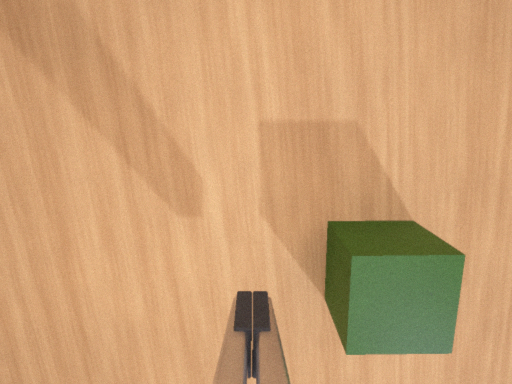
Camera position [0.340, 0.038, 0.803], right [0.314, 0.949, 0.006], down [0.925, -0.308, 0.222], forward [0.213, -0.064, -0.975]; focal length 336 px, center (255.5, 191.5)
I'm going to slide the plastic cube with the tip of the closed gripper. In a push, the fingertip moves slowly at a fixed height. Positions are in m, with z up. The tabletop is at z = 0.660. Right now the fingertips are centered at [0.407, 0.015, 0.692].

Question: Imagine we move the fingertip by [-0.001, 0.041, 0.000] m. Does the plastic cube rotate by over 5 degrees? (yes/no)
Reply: yes

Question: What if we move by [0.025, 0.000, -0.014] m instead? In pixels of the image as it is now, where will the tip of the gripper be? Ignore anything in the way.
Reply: [271, 343]

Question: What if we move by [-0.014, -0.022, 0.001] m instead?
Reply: [182, 299]

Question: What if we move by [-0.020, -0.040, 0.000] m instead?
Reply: [130, 297]
